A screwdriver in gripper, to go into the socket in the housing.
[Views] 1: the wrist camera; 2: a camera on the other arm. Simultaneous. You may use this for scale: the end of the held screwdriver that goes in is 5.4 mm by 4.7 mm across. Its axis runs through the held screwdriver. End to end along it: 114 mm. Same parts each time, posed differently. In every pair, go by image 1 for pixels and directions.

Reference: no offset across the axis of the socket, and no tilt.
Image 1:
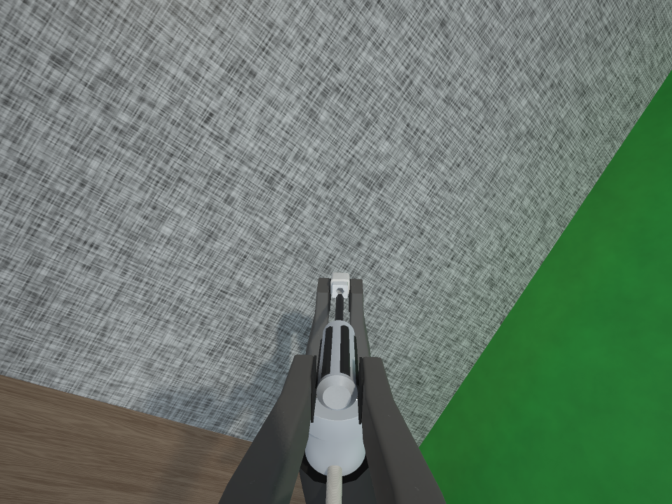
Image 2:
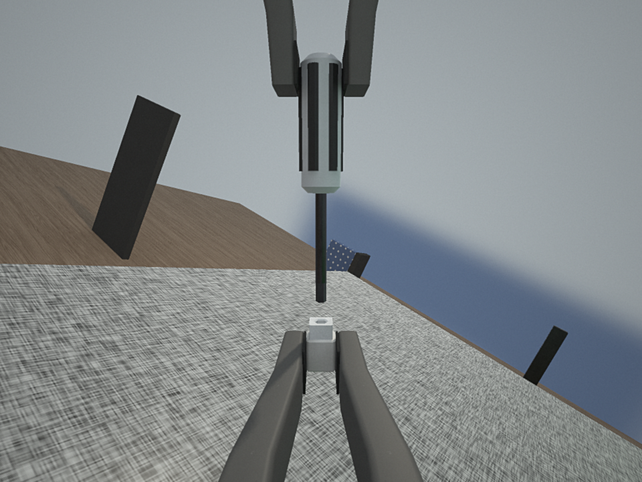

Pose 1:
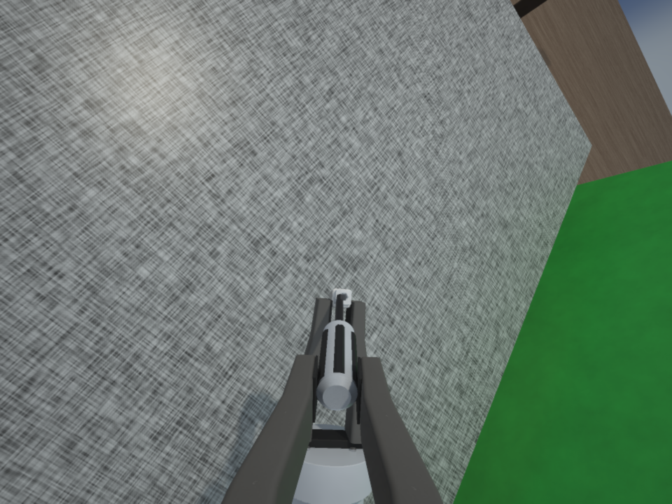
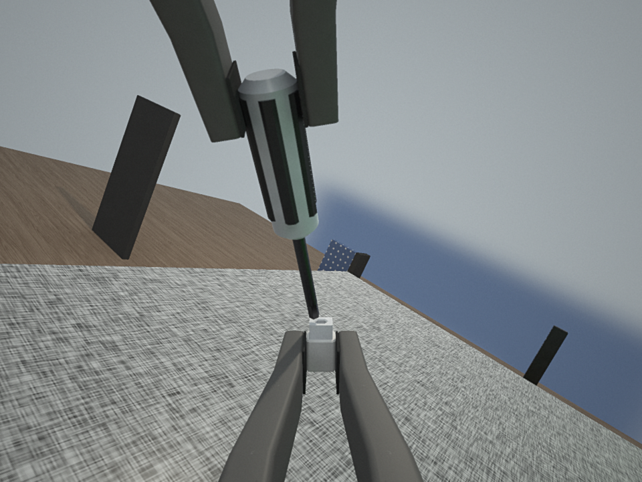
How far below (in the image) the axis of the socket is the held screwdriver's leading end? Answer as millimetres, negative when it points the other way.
0
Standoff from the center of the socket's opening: 3 mm

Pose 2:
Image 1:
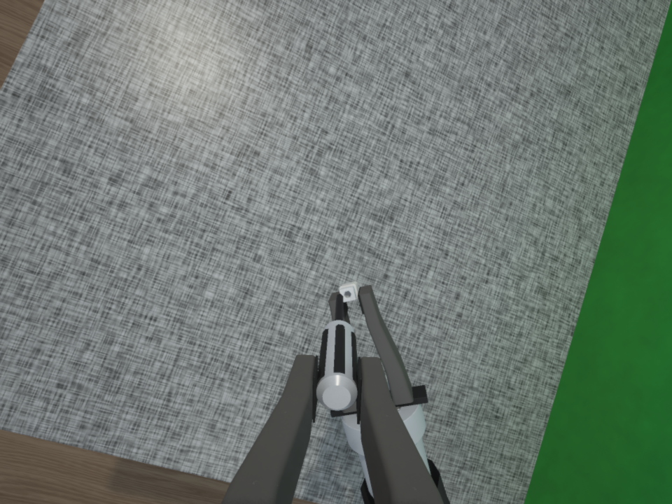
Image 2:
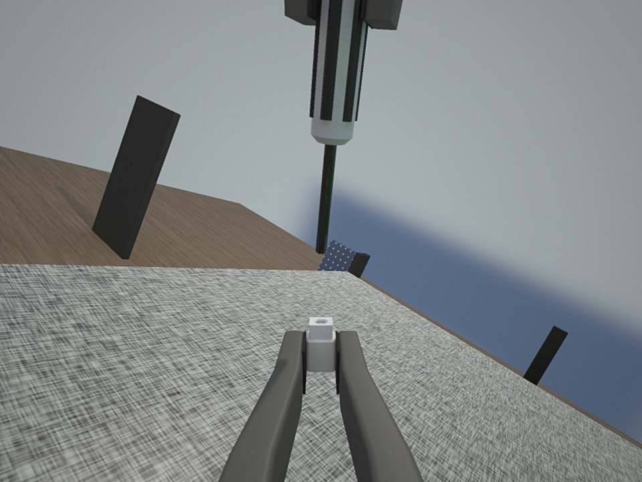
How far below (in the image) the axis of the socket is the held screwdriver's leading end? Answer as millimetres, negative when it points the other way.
-4
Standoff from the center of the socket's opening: 34 mm

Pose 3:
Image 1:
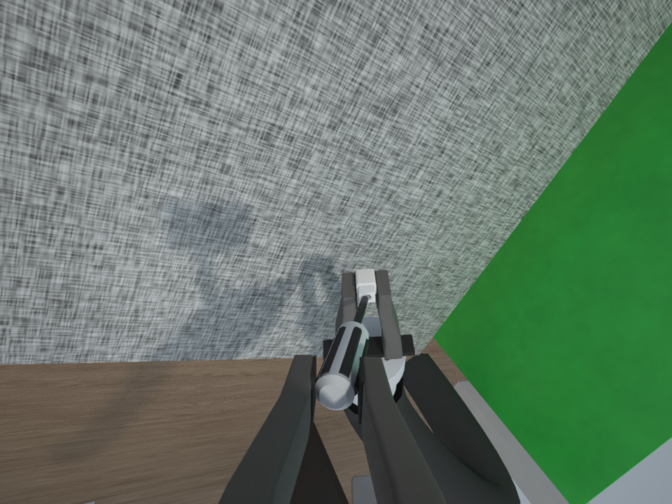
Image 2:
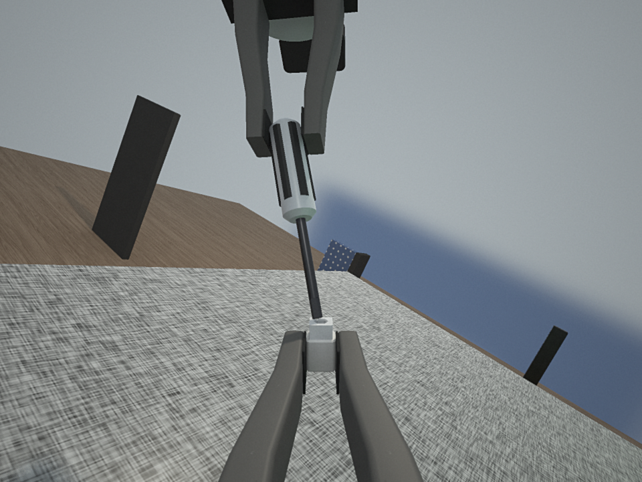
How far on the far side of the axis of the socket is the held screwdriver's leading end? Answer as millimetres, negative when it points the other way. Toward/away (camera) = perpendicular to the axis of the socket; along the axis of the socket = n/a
0
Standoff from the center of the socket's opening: 1 mm

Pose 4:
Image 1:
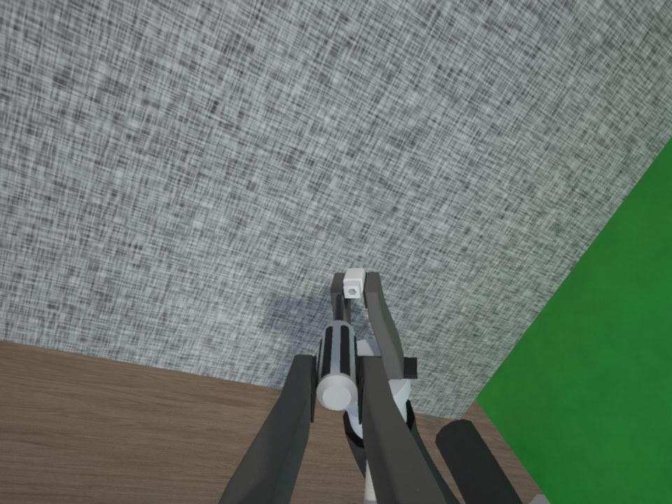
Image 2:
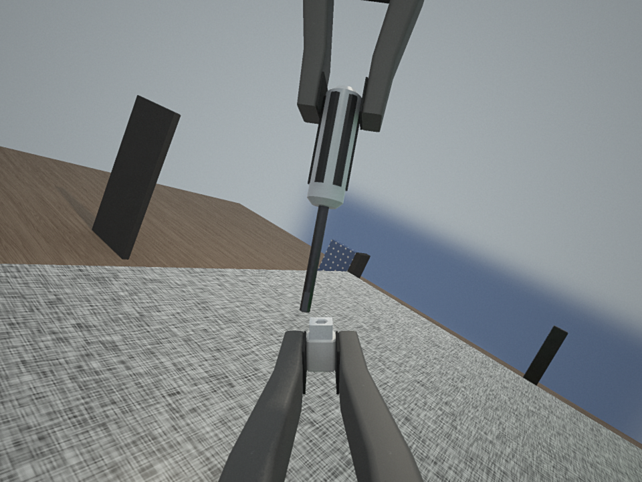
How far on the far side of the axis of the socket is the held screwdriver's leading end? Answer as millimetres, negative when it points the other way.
3
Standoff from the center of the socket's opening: 5 mm

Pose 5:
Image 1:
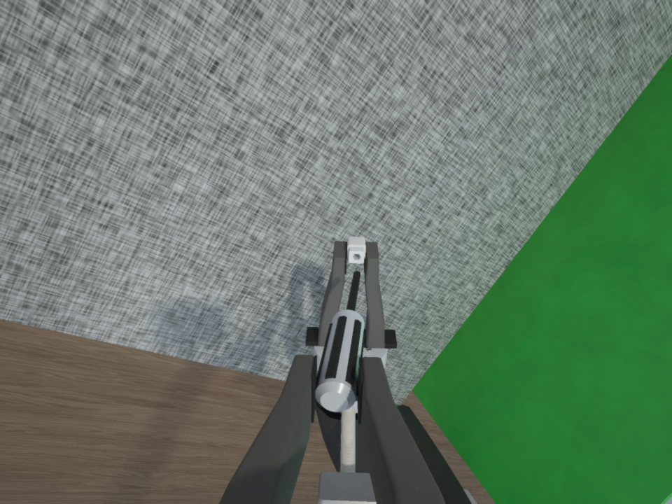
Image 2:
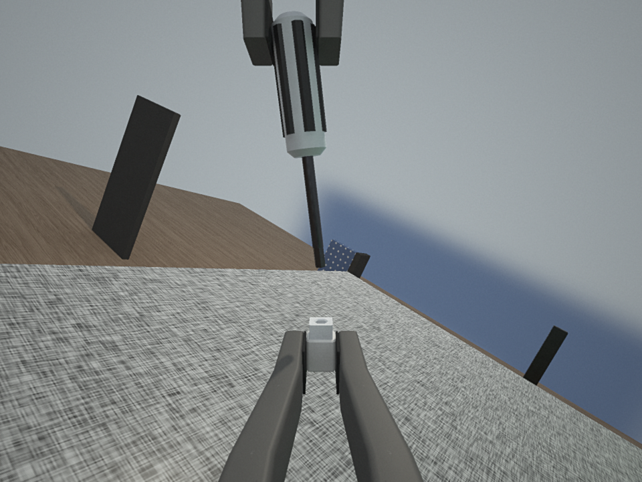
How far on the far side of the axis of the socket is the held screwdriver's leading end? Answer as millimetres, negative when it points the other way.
-2
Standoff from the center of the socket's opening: 27 mm
